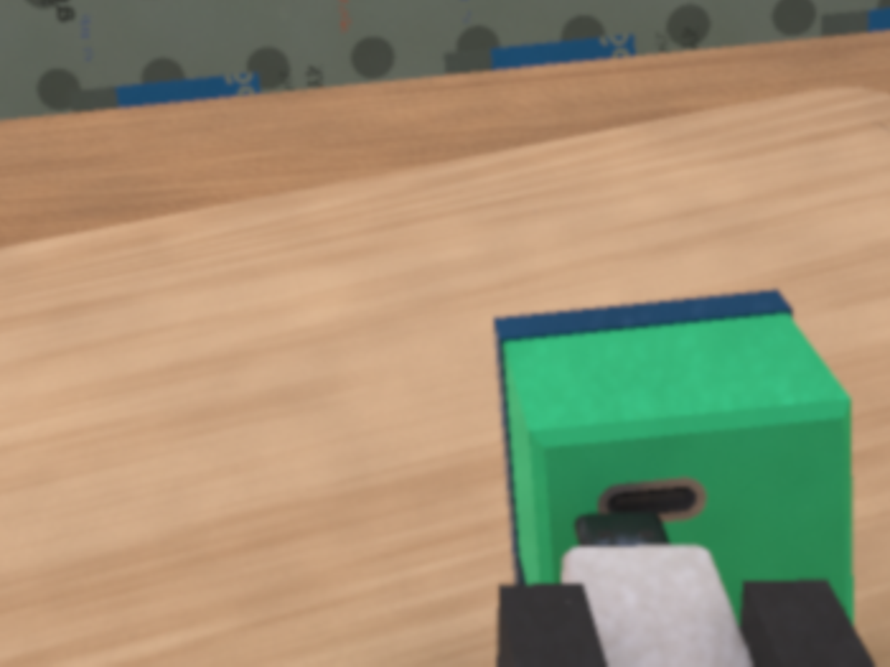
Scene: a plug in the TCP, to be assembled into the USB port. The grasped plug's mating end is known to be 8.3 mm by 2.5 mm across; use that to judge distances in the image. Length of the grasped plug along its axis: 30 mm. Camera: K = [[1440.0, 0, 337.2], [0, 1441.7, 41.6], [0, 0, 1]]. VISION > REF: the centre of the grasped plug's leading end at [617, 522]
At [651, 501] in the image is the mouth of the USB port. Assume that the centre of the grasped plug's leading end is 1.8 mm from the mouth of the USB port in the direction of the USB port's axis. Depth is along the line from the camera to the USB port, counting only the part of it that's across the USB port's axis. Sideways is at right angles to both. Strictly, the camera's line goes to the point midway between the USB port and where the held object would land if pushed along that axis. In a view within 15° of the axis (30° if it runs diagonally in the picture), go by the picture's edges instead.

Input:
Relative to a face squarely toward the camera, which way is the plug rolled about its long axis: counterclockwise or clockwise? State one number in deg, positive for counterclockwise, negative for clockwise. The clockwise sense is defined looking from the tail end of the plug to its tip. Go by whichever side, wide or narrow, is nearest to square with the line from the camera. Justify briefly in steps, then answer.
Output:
Across its tip, its midline runs from [573, 523] to [661, 521]
Square to the camera, that would run from [575, 534] to [660, 510]
So it's rolled about 18° clockwise
Answer: -18
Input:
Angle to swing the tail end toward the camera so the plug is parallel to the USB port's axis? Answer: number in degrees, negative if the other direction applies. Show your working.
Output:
If it were straight, the plug would be seen about 35° from end-on
It's seen about 40° from end-on
Its tail end leans 40 - 35 = 5° away from the camera, so its tip points toward the camera
Answer: 5
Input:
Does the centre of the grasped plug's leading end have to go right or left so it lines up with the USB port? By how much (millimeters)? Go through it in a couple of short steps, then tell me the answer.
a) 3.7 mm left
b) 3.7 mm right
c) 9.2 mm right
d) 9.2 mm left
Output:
Tip at [617, 522], USB port at [651, 501]
Gap along the axis ≈ 1.8 mm
Pushed straight in, it lands at [613, 511]
Its miss has a component of 39.1 px left
Scale that way ≈ 10.64 px/mm
Offset = 39.1 / 10.64 = 3.7 mm
Answer: b
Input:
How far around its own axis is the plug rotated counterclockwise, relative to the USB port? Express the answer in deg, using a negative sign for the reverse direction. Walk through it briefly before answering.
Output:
Across its tip, its midline runs from [573, 523] to [661, 521]
Matched to the USB port, that would run from [573, 526] to [661, 518]
So it's rolled about 6° clockwise
Answer: -6
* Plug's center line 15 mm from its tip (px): [654, 639]
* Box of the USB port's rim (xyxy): [606, 485, 696, 517]
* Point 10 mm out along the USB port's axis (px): [677, 565]
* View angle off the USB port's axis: 34°
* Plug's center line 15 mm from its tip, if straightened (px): [654, 625]
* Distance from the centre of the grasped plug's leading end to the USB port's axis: 3.7 mm
